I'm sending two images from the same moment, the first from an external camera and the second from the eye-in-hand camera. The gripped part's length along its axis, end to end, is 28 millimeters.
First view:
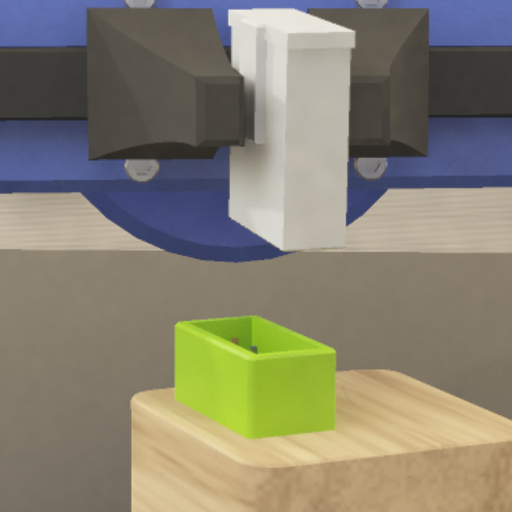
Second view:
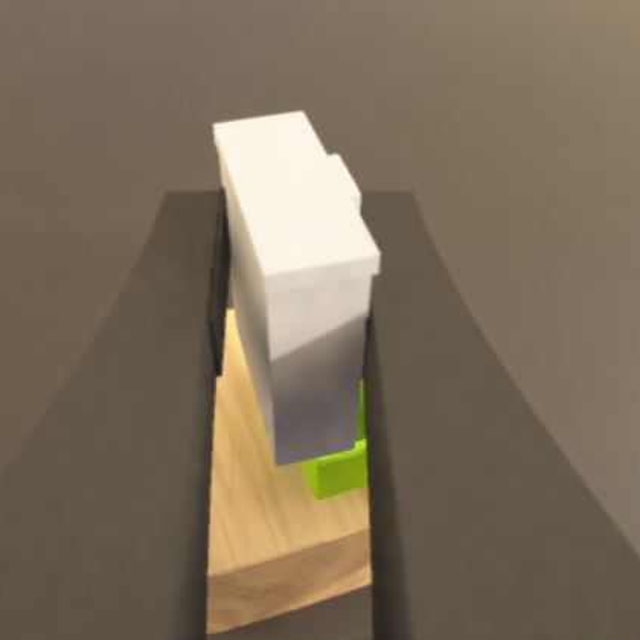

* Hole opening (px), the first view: [253, 335]
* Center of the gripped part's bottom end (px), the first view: [285, 233]
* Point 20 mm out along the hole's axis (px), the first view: [254, 180]
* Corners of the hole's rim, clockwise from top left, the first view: [188, 322], [251, 317], [321, 348], [255, 354]
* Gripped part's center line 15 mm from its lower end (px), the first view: [288, 120]
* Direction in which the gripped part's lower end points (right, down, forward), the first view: [-0.04, 0.97, 0.23]
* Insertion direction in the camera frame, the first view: [-0.02, 0.98, 0.18]
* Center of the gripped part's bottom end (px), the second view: [290, 384]
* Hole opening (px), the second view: [328, 376]
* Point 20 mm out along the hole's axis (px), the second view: [334, 273]
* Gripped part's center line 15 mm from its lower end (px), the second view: [288, 289]
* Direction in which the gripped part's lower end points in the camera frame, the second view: [0.01, 0.72, 0.69]
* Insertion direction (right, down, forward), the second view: [0.01, 0.68, 0.74]
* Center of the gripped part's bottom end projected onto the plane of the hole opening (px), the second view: [291, 436]
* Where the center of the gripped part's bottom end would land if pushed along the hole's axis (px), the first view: [285, 320]
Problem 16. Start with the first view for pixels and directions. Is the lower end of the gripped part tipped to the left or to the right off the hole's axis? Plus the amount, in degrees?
1° left
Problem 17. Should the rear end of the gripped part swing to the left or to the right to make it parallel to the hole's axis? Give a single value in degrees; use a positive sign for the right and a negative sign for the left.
-1
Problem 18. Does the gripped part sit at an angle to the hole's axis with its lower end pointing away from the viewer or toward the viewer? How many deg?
3° away
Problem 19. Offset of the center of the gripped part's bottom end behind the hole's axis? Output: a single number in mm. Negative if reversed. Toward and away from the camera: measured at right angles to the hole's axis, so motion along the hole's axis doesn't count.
10
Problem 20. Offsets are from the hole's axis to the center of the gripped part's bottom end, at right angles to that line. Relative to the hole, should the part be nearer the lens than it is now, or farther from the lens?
Nearer
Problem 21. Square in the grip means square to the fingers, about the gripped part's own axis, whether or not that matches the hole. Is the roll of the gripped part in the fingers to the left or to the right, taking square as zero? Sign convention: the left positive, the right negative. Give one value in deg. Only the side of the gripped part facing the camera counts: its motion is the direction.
-14
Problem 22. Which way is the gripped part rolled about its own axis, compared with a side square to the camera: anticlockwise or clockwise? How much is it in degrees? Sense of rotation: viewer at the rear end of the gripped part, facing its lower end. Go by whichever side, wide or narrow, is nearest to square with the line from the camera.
20° anticlockwise
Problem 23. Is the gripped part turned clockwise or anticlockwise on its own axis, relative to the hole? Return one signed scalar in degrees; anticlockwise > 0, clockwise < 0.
-5
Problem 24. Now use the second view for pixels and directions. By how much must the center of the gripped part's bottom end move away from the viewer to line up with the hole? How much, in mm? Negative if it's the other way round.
10
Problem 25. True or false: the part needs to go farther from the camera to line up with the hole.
True
